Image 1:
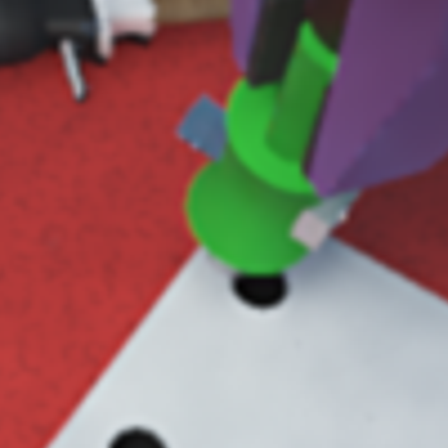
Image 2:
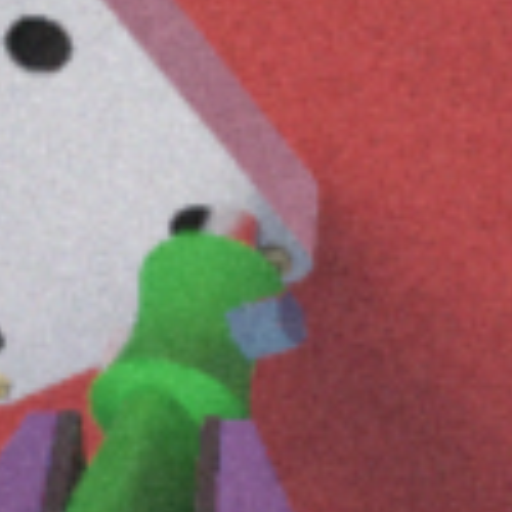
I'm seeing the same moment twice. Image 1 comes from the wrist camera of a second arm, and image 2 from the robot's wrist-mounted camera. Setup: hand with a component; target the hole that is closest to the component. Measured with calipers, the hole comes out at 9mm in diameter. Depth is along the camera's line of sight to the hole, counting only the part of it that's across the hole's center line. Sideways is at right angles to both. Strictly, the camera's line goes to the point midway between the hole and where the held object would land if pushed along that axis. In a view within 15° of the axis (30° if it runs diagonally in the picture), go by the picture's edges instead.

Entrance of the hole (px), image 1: (259, 284)
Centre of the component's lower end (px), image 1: (230, 253)
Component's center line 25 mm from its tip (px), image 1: (274, 174)
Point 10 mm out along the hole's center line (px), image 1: (274, 250)
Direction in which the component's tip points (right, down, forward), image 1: [-0.10, 0.33, 0.94]
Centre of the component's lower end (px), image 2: (234, 227)
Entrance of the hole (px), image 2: (200, 229)
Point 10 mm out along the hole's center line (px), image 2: (192, 274)
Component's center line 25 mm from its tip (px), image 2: (193, 347)
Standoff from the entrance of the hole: 3 mm
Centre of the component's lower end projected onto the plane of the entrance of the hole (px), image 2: (236, 214)
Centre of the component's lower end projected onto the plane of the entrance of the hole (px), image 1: (226, 264)

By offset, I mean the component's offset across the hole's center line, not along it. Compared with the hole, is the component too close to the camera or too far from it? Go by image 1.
Too far

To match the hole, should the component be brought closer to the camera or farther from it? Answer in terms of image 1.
Closer

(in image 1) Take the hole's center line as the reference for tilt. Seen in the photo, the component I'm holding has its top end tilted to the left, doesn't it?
No

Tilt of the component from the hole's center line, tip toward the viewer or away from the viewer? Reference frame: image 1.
Away

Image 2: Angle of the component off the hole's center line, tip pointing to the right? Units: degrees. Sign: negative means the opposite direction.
7

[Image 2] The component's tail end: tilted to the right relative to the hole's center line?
No
